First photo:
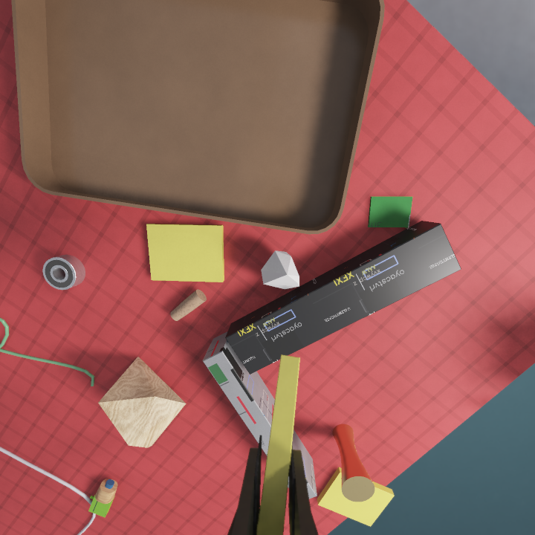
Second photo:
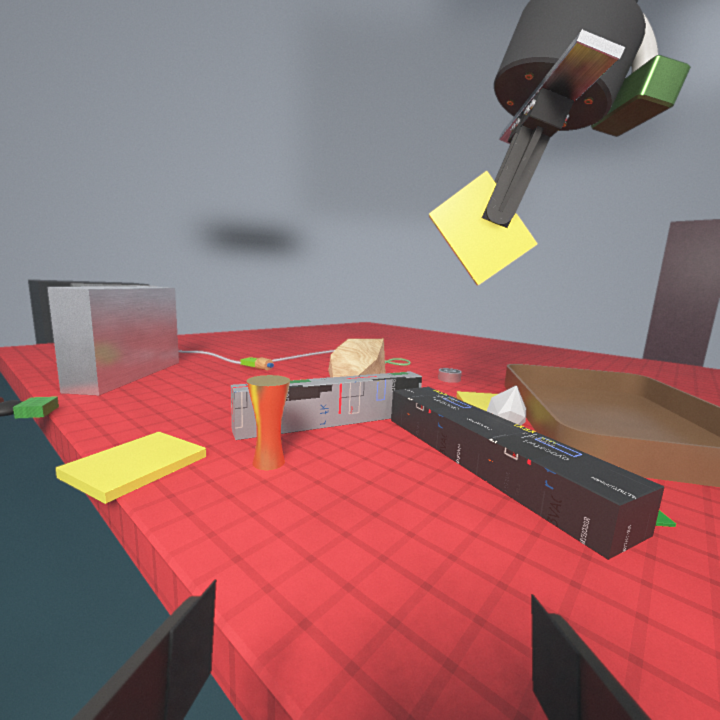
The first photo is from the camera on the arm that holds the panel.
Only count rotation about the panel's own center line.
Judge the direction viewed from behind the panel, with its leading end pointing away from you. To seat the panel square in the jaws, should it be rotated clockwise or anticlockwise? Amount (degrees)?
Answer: Anticlockwise, 7°
